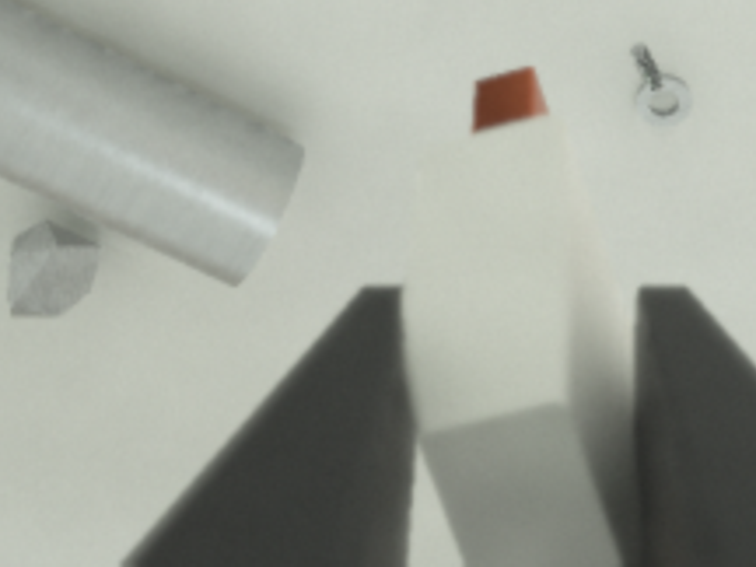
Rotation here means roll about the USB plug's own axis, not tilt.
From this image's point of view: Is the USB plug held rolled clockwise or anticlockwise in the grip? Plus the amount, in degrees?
17 deg anticlockwise
